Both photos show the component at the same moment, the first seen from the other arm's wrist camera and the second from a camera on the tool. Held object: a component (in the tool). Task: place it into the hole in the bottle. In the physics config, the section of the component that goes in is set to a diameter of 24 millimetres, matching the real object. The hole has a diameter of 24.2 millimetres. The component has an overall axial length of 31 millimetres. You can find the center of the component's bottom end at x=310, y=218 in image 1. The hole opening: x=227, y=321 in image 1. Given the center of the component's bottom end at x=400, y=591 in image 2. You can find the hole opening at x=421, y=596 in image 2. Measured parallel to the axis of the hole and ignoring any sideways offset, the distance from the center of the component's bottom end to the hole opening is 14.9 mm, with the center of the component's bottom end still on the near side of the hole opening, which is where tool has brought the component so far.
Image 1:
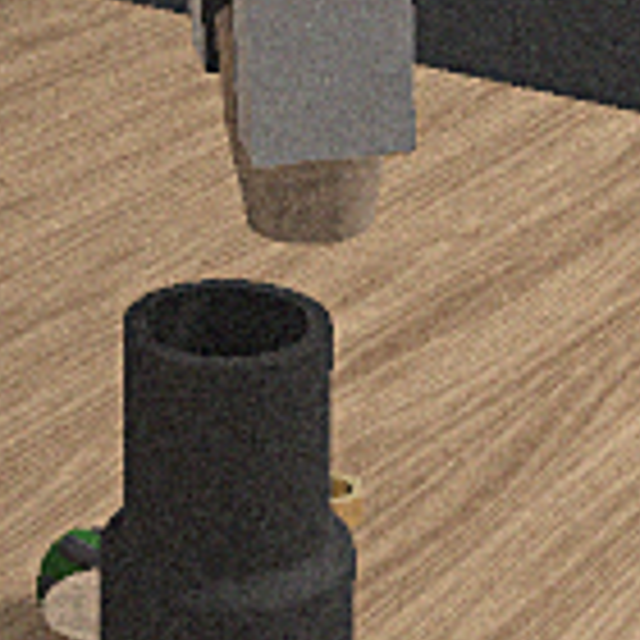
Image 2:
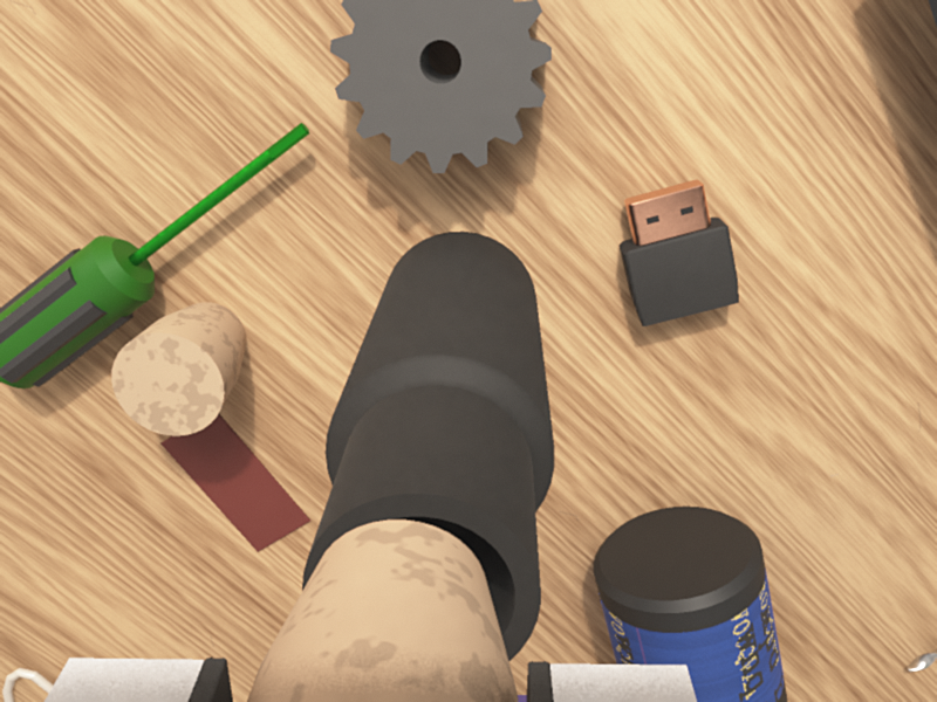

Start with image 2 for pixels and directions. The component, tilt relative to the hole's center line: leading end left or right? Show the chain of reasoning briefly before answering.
Leading end at x=400, y=591
10 mm back along its center line: x=391, y=660
If it were straight, that would be at x=389, y=656
The difference has a component of 3.0 px right
At about 10.37 px/mm, that's 3.0 / 10.37 = 0.3 mm
Its rear end leans asin(0.3 / 10) = 2° that way, so its leading end points left
Answer: Left
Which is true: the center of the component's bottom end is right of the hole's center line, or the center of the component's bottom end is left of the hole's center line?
Left
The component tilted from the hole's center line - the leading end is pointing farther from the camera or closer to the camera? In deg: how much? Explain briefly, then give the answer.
If it were straight, the component would be seen about 38° from end-on
It's seen about 41° from end-on
Its rear end leans 41 - 38 = 3° farther from the camera, so its leading end points closer to the camera
Answer: Closer, 3 deg
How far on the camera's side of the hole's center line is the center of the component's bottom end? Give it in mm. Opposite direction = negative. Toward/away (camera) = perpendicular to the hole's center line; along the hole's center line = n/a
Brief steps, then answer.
Image 2: leading end at x=400, y=591, hole at x=421, y=596
Image 1: leading end at x=310, y=218, hole at x=227, y=321
Let g be the gap along the axis, d the offset away from image 2's camera, and s the offset to the right in image 2
s ≈ -2.5 mm
In image 2 it looks -0.3 mm out along the axis: 0.62 g + 0.78 d + 0.01 s = -0.3
In image 1 it looks 14.8 mm out along the axis: 0.91 g - 0.01 d - 0.41 s = 14.8
Solving: g = 15.0 mm, d = -12.3 mm
Answer: 12.3
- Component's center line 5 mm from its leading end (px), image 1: x=309, y=186
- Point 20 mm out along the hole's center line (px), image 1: x=227, y=192
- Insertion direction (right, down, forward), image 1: [0.00, 0.98, 0.21]
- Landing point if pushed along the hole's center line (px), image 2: x=413, y=514
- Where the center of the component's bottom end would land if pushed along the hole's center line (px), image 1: x=309, y=314
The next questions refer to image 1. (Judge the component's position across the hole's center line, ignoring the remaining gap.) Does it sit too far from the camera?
Yes.
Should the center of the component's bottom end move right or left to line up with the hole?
Left
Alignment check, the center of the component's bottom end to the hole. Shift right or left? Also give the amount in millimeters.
Left, 12.1 mm
